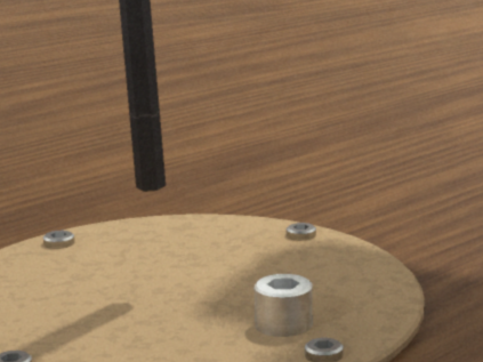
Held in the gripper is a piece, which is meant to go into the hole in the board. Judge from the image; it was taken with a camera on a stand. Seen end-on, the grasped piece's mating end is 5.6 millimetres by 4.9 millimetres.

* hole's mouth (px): (283, 283)
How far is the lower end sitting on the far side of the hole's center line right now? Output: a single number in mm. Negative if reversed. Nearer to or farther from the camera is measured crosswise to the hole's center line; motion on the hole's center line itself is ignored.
20.0
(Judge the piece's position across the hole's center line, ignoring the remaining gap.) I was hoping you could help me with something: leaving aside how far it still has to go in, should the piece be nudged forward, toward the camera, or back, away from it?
forward
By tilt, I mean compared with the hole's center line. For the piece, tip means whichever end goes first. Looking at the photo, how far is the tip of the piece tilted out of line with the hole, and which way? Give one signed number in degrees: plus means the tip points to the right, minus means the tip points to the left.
2.8°
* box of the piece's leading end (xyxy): [136, 183, 165, 192]
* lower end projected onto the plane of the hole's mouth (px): (153, 249)
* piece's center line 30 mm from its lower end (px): (137, 30)
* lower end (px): (151, 188)
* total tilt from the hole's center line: 2.9 deg
